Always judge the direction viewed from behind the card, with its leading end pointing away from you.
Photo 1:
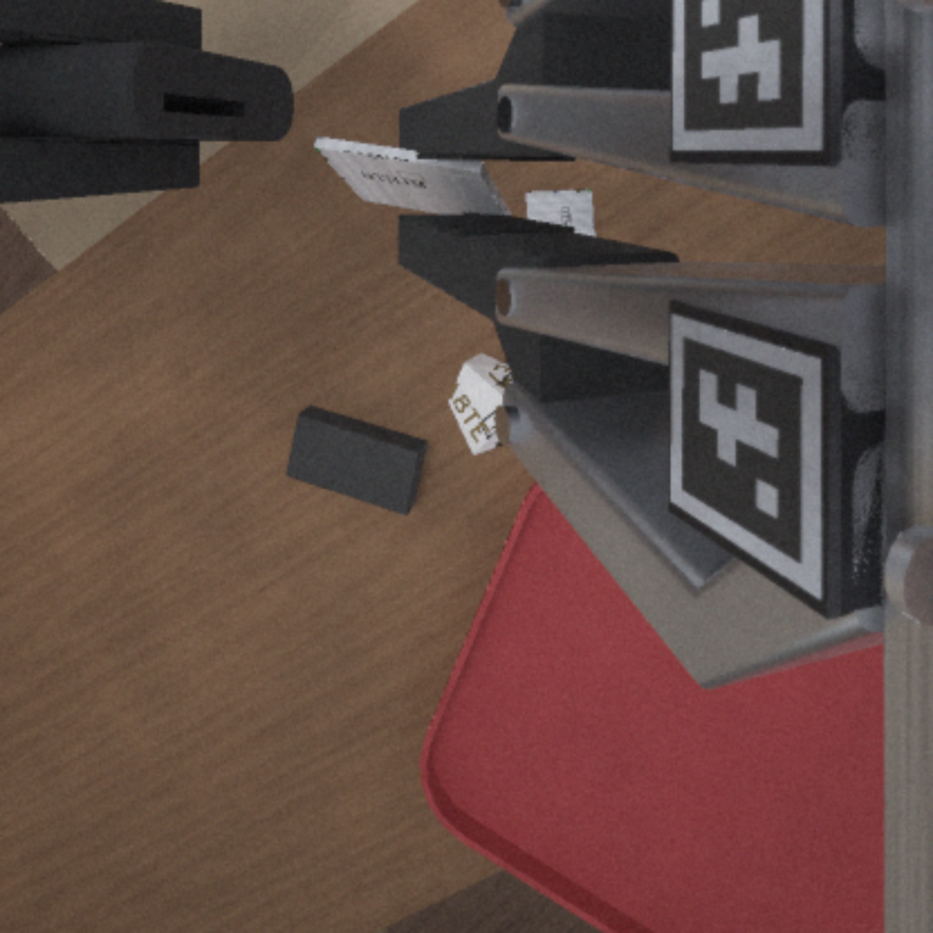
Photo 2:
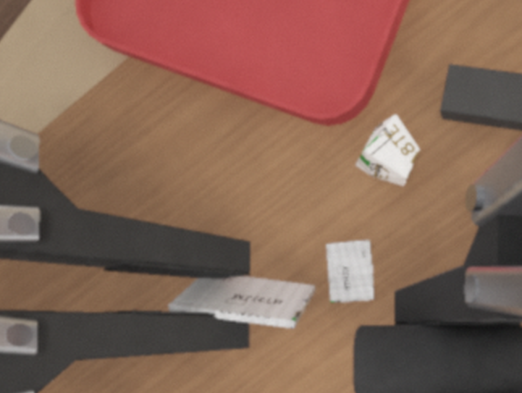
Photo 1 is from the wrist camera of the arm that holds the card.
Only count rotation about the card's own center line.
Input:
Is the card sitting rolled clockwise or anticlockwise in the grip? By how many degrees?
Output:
27 degrees clockwise
